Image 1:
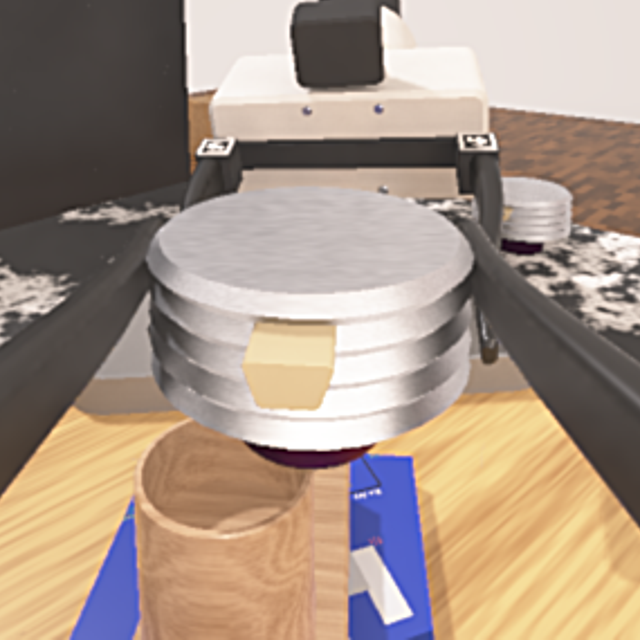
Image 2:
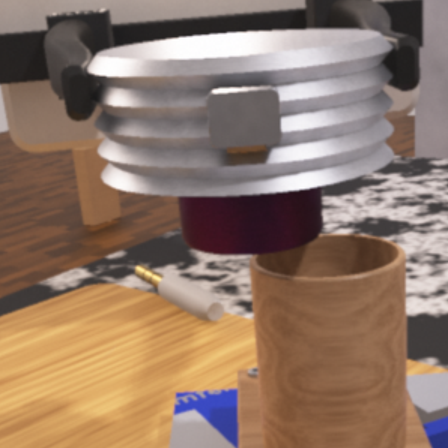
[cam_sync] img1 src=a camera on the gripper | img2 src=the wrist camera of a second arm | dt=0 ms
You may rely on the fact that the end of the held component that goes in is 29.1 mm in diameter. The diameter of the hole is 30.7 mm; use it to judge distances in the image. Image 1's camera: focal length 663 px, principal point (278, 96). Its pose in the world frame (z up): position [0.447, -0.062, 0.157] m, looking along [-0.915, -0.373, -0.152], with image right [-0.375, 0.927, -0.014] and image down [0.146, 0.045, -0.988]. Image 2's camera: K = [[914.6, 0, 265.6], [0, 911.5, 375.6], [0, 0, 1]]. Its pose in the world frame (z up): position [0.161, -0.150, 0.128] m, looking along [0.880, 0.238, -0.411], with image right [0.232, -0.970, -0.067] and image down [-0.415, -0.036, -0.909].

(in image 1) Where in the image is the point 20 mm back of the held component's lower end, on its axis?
(308, 320)
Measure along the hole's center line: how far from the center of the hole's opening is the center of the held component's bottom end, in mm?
6.9 mm
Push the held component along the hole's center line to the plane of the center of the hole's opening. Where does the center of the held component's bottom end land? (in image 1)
(309, 451)
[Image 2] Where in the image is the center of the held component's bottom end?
(253, 235)
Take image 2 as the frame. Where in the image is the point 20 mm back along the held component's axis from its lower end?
(245, 137)
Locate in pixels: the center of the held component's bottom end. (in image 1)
(309, 418)
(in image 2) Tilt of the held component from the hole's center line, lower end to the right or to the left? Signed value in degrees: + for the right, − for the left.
0
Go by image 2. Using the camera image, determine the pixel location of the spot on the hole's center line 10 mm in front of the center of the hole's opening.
(325, 209)
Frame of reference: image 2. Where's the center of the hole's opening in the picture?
(327, 254)
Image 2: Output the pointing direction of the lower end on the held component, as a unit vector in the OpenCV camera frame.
[0.07, 0.91, 0.41]
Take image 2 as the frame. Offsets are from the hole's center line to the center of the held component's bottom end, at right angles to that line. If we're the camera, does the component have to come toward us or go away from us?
away from us
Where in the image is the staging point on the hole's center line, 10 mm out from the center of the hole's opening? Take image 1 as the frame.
(223, 415)
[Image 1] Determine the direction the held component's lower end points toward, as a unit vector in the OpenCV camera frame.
[0.01, 0.99, 0.15]
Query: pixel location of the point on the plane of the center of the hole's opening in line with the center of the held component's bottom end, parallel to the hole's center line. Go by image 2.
(255, 267)
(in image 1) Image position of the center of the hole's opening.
(224, 464)
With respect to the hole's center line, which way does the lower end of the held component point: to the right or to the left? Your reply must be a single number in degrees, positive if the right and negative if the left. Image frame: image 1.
0
